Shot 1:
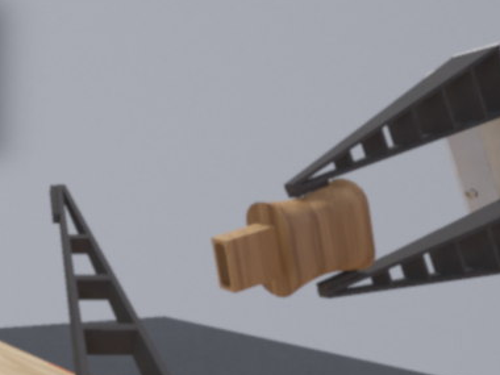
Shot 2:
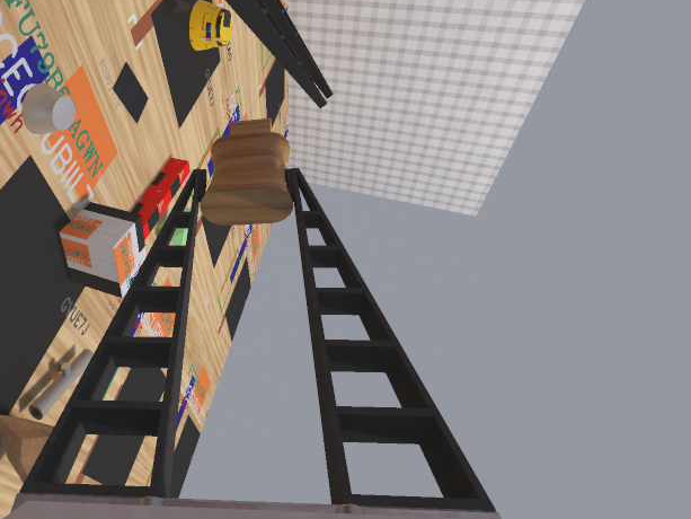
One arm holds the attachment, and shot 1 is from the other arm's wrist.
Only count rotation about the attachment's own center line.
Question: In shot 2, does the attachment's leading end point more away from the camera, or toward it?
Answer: away
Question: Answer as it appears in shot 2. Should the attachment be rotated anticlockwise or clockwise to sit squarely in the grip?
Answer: clockwise
